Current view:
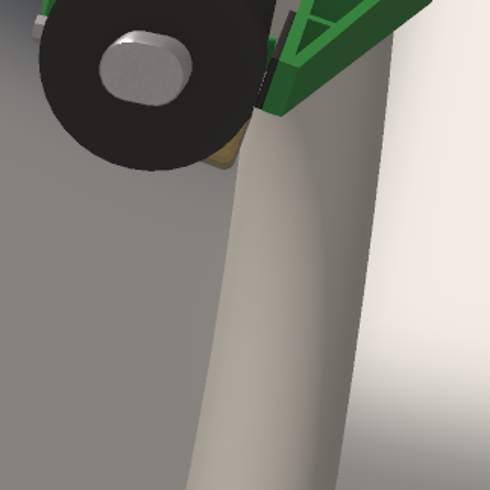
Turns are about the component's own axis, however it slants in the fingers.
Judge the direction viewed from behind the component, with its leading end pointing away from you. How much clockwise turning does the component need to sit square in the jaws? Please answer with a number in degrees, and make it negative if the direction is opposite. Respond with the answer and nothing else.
-7.4
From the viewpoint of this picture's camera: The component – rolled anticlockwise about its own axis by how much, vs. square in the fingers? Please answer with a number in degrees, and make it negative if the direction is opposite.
7.4
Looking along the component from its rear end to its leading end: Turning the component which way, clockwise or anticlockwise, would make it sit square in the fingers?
Anticlockwise
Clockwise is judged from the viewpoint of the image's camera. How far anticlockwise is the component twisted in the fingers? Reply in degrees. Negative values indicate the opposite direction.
7.4
